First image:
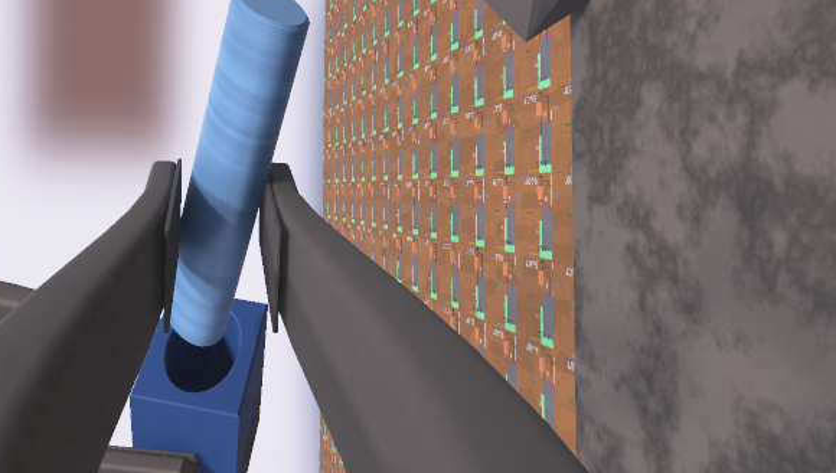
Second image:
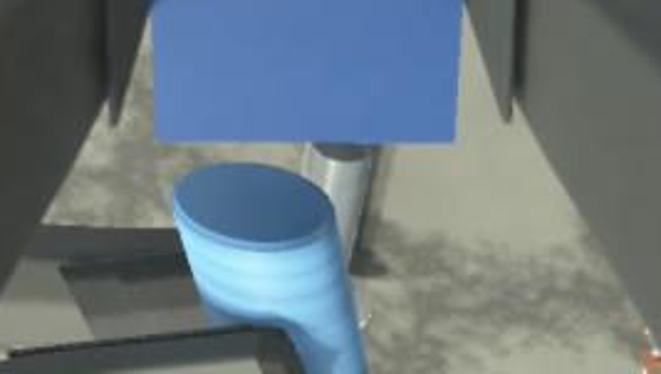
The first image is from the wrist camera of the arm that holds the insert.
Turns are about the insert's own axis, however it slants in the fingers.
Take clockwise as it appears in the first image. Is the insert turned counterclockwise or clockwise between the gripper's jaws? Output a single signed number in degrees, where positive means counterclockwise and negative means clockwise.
11
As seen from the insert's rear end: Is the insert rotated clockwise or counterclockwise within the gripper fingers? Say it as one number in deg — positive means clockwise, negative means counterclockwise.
-11
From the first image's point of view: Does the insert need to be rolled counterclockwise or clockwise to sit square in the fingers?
clockwise
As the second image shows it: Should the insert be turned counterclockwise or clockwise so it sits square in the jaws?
counterclockwise
